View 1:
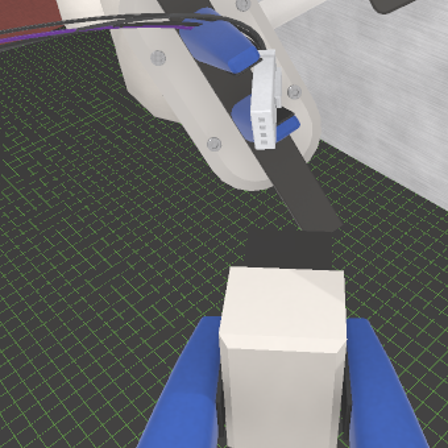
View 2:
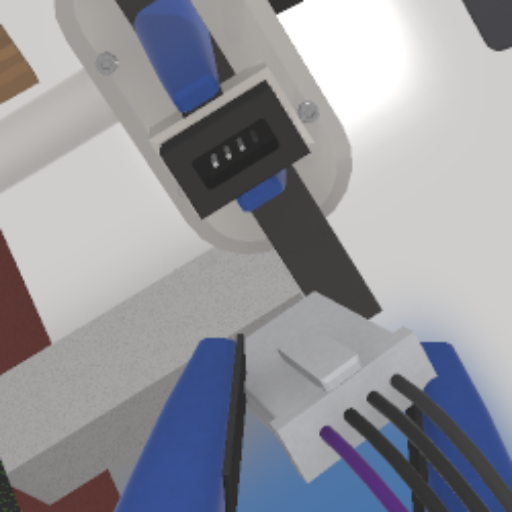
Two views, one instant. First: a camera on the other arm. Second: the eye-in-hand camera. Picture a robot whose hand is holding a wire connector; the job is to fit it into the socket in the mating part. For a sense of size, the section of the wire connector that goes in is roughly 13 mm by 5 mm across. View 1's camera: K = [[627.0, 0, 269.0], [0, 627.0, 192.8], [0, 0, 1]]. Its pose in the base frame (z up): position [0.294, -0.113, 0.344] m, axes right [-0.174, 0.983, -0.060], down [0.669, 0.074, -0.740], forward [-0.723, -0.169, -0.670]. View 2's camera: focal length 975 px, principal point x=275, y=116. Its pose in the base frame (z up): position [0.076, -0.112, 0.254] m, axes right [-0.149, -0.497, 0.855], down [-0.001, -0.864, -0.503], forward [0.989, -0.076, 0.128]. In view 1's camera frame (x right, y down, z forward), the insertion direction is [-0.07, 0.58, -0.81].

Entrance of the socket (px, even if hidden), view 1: x=289, y=278
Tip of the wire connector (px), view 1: x=263, y=131
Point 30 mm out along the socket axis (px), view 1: x=295, y=175
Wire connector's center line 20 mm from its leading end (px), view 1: x=266, y=75
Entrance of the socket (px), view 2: x=236, y=154
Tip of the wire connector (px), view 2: x=276, y=343
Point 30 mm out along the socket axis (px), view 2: x=250, y=200
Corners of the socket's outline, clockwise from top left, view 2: x=189, y=162, x=263, y=116, x=282, y=146, x=208, y=191
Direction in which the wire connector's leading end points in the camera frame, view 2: [-0.34, -0.04, 0.94]
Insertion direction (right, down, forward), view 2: [-0.10, -0.16, 0.98]
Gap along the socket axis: 54 mm
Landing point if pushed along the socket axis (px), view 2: x=241, y=211
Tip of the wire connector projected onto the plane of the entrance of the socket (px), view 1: x=238, y=294

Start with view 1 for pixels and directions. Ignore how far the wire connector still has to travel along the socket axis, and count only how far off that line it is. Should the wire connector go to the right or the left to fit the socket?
It should go to the right.

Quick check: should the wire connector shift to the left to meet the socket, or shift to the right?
It should shift to the right.

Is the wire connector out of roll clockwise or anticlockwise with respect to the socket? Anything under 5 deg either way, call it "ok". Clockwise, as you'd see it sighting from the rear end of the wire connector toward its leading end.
ok

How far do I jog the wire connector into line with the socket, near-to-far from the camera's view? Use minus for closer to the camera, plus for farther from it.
-5 mm

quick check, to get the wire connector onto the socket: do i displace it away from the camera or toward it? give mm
toward the camera, 5 mm

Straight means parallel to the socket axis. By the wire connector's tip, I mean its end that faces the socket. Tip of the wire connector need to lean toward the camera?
Yes

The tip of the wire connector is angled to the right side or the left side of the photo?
It is angled to the right side.

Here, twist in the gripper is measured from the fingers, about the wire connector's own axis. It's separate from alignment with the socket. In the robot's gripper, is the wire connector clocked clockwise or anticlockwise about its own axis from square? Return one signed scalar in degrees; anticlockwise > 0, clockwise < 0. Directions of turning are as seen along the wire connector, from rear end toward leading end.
+30

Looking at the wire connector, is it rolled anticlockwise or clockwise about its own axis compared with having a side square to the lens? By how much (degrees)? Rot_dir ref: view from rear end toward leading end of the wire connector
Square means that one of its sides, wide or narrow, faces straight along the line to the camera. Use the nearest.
Clockwise, 7 deg
